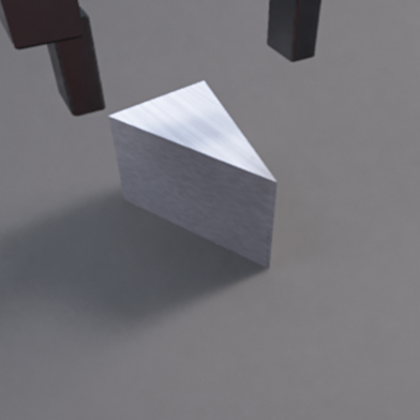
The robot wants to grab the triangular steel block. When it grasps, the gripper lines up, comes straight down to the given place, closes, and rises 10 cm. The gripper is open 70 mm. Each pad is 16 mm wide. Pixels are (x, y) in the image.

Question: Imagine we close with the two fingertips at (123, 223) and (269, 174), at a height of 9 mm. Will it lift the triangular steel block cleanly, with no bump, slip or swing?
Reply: Yes
